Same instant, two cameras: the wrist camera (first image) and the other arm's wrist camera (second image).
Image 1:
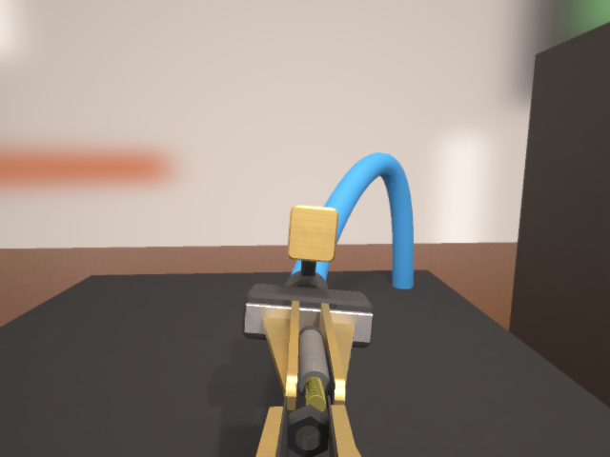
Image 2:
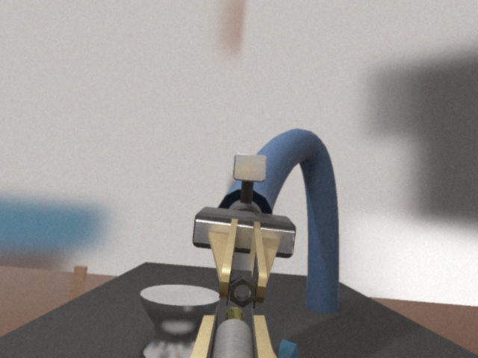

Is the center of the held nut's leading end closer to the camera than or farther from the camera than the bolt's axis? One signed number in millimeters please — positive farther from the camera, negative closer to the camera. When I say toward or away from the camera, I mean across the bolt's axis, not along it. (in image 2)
-2.7
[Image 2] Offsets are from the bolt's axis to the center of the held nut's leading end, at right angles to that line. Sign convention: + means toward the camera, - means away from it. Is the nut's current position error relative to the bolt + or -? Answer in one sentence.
The error is +.
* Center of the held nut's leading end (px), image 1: [308, 424]
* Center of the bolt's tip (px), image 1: [315, 405]
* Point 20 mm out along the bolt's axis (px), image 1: [318, 435]
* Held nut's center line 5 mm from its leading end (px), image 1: [308, 434]
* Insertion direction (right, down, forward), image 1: [-0.01, -0.03, 1.00]
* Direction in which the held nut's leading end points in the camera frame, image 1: [-0.01, -0.10, 1.00]
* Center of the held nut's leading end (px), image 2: [242, 293]
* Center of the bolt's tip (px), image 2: [234, 315]
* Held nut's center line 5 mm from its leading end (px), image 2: [242, 290]
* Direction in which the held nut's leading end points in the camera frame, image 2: [0.00, -0.07, -1.00]
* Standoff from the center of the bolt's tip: 18.5 mm
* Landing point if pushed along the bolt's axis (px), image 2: [242, 309]
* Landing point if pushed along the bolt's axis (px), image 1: [307, 397]
